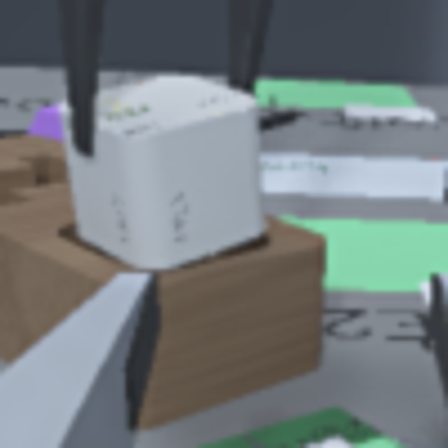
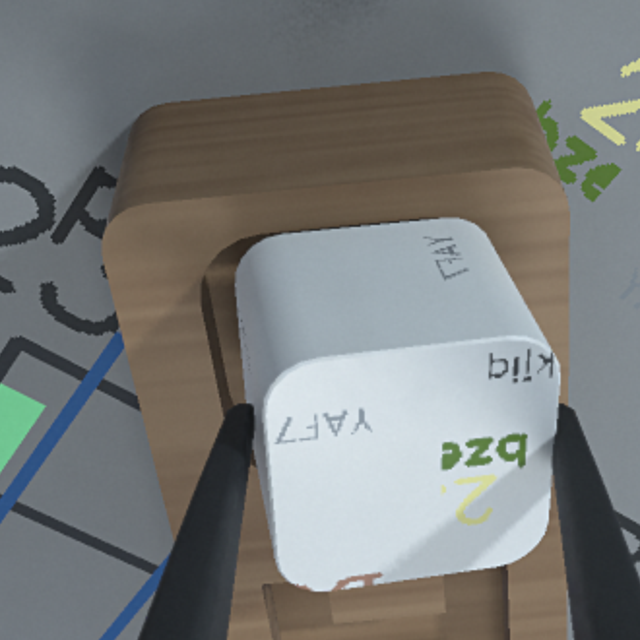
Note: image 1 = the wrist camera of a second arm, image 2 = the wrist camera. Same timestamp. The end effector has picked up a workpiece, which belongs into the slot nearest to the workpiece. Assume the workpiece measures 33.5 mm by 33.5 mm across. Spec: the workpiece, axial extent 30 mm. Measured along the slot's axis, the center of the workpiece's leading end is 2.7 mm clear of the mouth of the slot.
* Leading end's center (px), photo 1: (172, 230)
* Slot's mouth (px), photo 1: (165, 236)
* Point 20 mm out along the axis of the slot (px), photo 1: (165, 149)
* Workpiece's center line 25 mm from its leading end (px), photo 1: (159, 122)
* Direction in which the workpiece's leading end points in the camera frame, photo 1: [0.03, 0.89, 0.46]
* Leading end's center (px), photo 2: (367, 339)
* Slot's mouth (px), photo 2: (359, 356)
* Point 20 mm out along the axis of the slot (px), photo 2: (364, 445)
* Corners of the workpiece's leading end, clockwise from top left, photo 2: (230, 237), (494, 212), (485, 426), (251, 456)
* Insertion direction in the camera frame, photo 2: [-0.06, -0.62, 0.78]
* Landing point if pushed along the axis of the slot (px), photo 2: (366, 328)
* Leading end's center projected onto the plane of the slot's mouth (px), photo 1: (172, 242)
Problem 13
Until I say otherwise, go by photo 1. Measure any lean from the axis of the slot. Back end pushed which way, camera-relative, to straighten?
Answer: Away from the camera.
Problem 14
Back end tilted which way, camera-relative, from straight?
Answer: Toward the camera.
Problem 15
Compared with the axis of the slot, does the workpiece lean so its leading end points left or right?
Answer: Right
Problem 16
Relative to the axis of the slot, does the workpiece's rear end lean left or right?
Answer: Left
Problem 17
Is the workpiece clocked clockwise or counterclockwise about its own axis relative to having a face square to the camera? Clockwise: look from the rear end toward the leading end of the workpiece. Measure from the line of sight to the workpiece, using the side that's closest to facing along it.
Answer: Counterclockwise
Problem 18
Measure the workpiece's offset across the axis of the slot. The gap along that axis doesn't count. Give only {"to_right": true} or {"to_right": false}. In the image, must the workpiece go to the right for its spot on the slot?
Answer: {"to_right": false}
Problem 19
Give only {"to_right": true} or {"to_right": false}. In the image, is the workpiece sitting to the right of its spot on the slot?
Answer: {"to_right": true}
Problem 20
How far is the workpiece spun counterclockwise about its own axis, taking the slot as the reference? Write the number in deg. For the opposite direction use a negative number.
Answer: -4
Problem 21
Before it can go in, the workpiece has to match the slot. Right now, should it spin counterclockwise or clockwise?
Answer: counterclockwise
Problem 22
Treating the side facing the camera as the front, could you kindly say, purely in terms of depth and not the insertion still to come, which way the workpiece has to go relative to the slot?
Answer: Toward the back
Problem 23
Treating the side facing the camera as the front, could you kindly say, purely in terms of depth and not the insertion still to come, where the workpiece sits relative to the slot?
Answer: In front of it
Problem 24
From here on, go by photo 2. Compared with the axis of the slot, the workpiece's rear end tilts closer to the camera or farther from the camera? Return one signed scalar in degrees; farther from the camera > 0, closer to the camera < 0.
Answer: -1
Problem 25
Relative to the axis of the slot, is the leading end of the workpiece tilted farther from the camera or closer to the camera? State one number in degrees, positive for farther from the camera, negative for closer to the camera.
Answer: 1
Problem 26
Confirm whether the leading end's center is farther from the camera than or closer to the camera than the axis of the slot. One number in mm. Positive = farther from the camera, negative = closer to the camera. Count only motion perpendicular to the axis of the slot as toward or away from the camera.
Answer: -4.4
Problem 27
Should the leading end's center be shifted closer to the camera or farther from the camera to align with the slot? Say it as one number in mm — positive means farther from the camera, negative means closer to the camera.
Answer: 4.4
